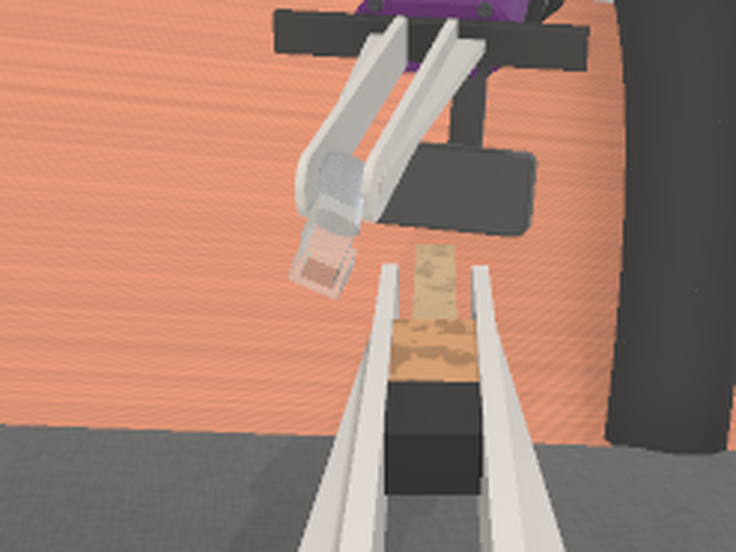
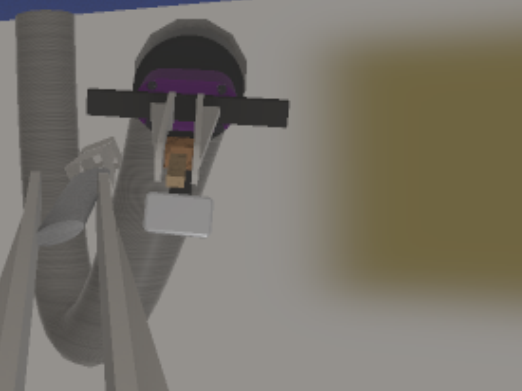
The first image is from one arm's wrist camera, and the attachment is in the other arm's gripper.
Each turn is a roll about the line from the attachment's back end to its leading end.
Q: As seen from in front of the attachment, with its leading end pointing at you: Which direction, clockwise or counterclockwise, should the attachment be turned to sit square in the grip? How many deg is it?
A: 24 deg counterclockwise
